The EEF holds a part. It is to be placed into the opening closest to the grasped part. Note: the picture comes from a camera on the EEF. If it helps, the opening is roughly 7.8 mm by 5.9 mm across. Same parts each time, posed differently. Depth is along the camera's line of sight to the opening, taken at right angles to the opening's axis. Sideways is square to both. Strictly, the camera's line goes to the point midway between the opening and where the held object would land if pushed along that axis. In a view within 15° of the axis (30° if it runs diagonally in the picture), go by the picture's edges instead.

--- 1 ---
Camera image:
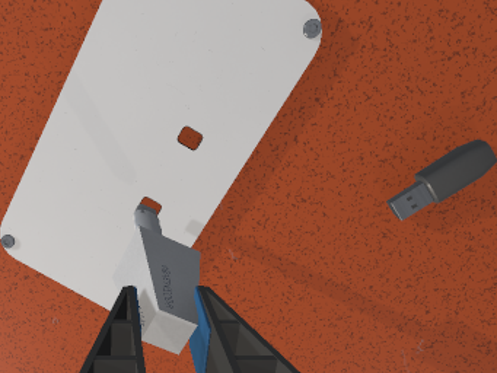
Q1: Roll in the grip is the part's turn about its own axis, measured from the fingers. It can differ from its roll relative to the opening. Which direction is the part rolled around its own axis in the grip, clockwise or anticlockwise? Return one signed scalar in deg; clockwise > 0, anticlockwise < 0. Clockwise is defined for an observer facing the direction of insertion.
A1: 24
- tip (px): (144, 212)
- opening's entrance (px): (149, 207)

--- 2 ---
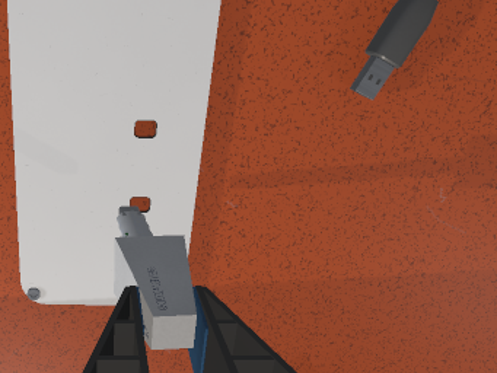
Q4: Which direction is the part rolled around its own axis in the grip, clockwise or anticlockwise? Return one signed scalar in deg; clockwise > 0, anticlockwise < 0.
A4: 0
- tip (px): (128, 212)
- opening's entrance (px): (140, 204)

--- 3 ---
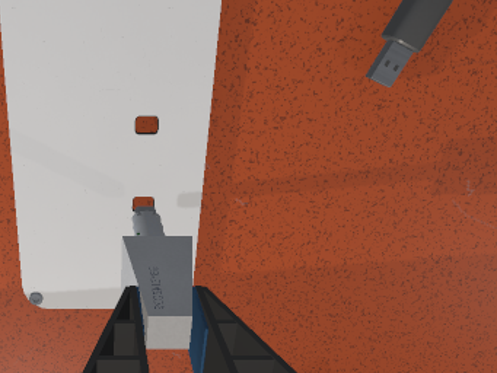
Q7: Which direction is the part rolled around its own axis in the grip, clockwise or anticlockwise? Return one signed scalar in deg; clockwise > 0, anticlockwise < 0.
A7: 0
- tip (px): (144, 212)
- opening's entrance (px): (143, 204)

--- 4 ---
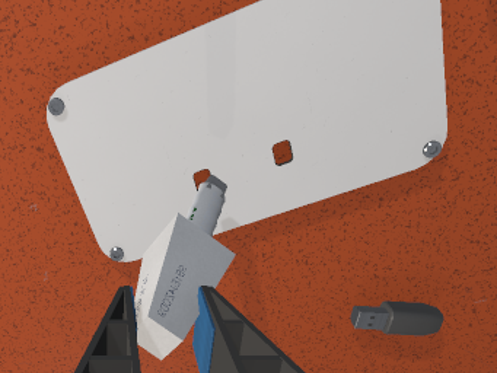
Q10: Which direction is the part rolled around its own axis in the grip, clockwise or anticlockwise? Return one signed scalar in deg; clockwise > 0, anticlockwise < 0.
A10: 30
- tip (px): (215, 185)
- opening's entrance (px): (203, 181)

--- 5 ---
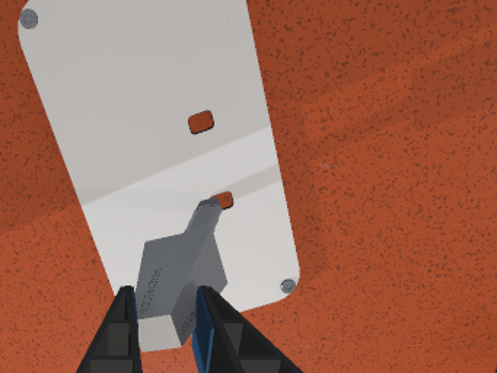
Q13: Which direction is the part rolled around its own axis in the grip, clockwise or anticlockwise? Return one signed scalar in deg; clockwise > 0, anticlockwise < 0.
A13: -22
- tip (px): (210, 205)
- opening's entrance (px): (221, 202)
